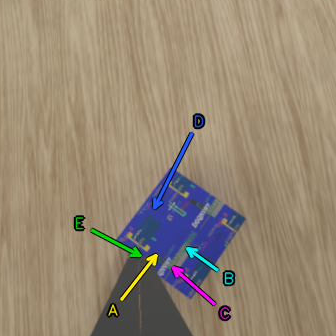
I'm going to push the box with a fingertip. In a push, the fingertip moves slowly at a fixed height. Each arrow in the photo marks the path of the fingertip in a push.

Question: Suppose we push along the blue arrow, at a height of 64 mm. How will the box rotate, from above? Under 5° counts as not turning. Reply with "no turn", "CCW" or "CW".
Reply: CCW

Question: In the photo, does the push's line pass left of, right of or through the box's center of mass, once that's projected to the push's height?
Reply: Left of it

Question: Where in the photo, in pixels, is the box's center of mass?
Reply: (174, 234)

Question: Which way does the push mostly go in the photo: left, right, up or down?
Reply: down

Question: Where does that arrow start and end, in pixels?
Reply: From (191, 133) to (154, 207)
